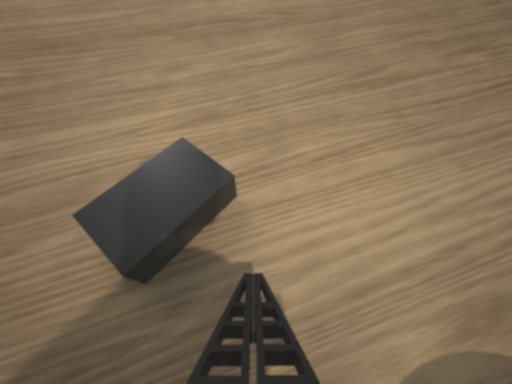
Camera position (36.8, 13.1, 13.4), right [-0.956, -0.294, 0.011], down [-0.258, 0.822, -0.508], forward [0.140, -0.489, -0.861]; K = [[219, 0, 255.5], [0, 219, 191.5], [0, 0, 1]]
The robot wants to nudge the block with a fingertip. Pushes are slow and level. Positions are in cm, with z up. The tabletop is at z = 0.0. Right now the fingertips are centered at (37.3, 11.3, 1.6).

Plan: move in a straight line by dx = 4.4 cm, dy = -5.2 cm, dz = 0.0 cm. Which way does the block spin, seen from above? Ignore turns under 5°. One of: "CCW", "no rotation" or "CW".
CCW
